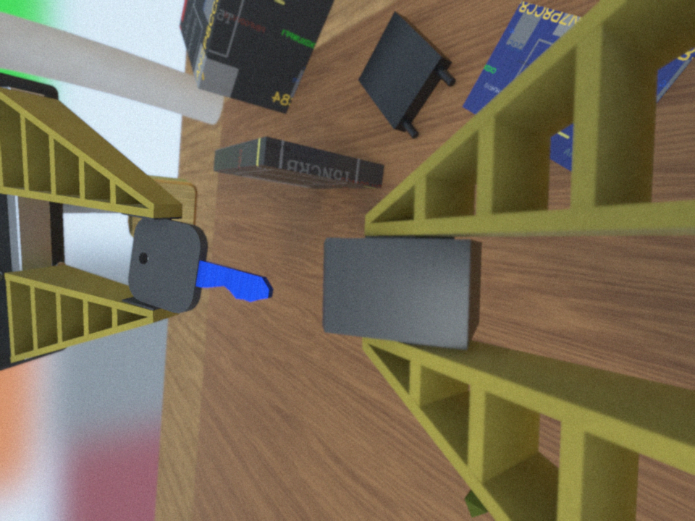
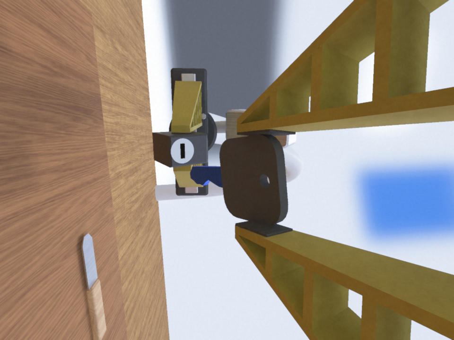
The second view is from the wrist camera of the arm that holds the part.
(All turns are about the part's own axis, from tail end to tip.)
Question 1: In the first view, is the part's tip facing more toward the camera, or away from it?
Toward
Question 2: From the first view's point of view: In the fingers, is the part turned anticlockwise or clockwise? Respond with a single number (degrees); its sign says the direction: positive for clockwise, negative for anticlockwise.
7
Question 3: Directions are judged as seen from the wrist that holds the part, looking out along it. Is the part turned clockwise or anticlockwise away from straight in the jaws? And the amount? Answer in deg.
Anticlockwise, 7°
